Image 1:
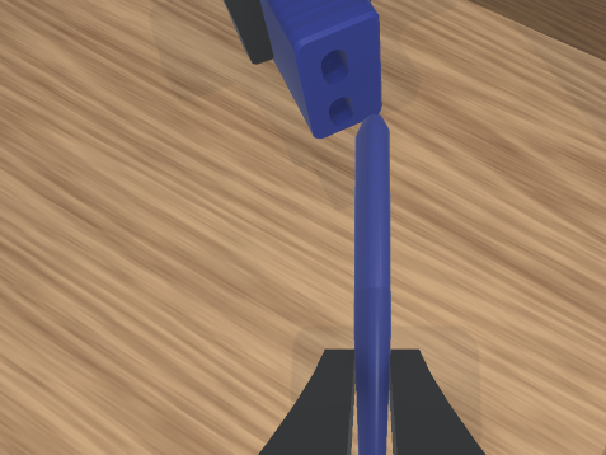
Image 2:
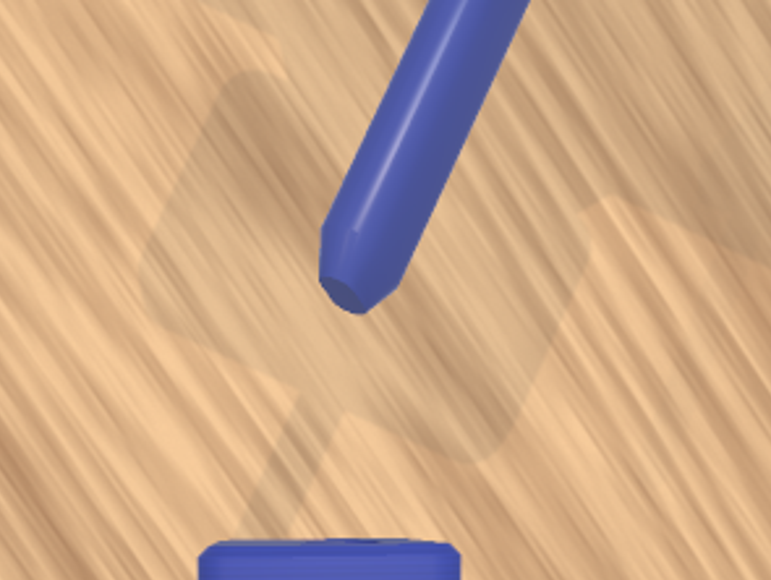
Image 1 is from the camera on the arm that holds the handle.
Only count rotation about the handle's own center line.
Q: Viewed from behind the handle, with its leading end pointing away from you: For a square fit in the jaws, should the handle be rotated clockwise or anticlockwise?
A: anticlockwise

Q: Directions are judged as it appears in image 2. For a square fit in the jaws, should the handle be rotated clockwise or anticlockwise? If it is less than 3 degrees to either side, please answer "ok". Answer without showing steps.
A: clockwise

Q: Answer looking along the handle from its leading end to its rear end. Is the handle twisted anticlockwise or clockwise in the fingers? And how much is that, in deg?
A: 29.9 degrees anticlockwise

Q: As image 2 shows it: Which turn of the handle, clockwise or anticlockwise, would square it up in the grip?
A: clockwise
